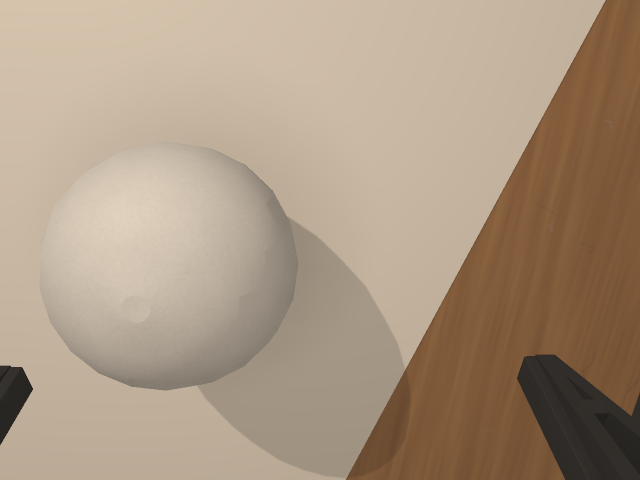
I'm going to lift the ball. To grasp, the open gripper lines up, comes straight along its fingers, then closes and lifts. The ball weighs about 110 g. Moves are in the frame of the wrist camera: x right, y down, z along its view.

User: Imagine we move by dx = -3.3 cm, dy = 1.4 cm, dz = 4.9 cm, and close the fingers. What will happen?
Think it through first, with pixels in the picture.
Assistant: Open fingertips: (19, 376) and (344, 369)
Their height above the table: 3.9 cm
Way in: clear.
The fingers overlap it by 0.8 cm from their tips.
They only catch its edge, so the first finger pushes it aside.
Answer: A finger catches its edge, and pushes it aside.
